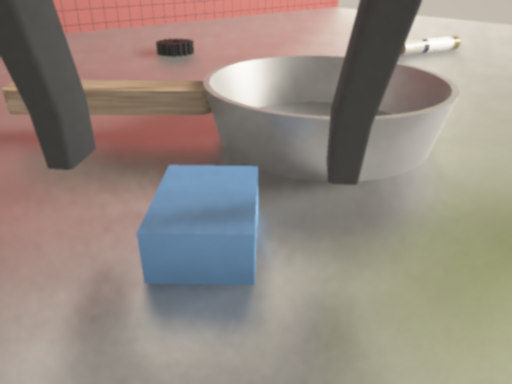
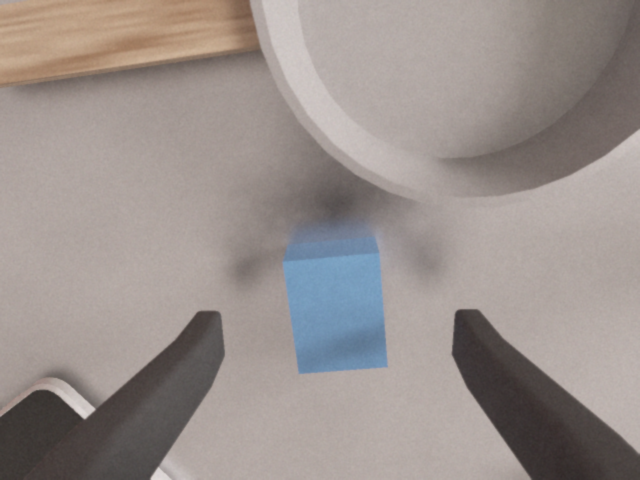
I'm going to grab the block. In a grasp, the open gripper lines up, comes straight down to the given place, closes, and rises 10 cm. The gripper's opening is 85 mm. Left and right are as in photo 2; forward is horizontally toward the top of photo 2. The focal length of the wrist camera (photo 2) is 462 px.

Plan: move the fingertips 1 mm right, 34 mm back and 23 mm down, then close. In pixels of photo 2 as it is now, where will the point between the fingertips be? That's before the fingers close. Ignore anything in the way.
(338, 376)

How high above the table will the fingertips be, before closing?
10 mm

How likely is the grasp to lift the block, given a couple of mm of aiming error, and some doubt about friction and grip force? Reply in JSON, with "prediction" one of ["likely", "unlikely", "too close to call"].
{"prediction": "unlikely"}
